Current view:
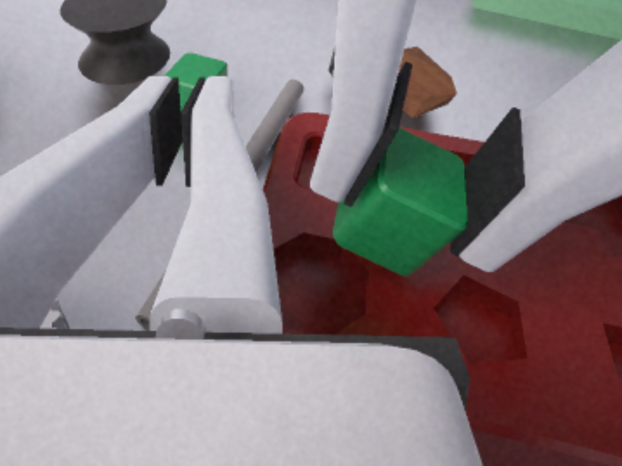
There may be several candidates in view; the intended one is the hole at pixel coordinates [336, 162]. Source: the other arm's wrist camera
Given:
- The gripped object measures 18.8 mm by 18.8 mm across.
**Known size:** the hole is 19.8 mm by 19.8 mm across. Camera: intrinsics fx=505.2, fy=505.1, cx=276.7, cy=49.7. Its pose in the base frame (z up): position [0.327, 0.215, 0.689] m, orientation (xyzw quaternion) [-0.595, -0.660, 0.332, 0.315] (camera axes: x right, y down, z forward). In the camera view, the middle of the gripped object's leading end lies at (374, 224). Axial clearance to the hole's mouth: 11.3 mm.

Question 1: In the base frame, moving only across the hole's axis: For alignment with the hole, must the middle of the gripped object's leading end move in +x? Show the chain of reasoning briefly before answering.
Move right ≈ -11.5 mm, along [0.16, 0.99, 0.00]
Move away from the camera ≈ 26.0 mm, along [-0.99, 0.16, 0.00]
x: -11.5 × 0.16 + 26.0 × -0.99 = -27.6 mm
Answer: no
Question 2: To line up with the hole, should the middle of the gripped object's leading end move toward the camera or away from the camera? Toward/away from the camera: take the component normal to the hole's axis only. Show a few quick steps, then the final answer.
Lower end at (374, 224), hole at (336, 162)
Gap along the axis ≈ 11.3 mm
Pushed straight in, it lands at (368, 254)
Its miss has a component of 82.3 px toward the camera
Scale that way ≈ 3.17 px/mm
Offset = 82.3 / 3.17 = 26.0 mm
Answer: away
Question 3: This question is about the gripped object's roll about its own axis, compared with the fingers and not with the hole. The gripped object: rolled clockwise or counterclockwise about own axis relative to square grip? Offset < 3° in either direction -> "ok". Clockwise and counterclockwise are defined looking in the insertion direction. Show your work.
Across its lower end, its midline runs from (339, 208) to (409, 241)
Square in the fingers, that would run from (340, 205) to (409, 244)
So it's rolled about 5° counterclockwise
Answer: counterclockwise
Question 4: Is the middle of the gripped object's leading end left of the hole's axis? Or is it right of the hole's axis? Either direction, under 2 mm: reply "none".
right
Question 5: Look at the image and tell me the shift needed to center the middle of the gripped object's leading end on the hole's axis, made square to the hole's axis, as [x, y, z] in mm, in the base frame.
[-27.5, -7.3, 0.0]
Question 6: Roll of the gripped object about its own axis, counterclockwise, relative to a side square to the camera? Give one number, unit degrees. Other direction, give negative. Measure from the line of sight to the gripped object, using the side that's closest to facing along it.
+29
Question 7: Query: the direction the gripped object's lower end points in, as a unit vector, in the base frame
[-0.06, -0.35, -0.94]
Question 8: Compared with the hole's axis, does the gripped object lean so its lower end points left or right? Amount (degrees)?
21° left
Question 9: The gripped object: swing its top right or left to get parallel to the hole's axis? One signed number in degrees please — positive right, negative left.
-21
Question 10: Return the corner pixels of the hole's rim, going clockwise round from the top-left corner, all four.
(307, 131), (375, 143), (369, 198), (294, 183)
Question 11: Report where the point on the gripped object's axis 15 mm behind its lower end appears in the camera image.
(410, 188)
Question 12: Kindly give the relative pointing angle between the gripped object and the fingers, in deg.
7
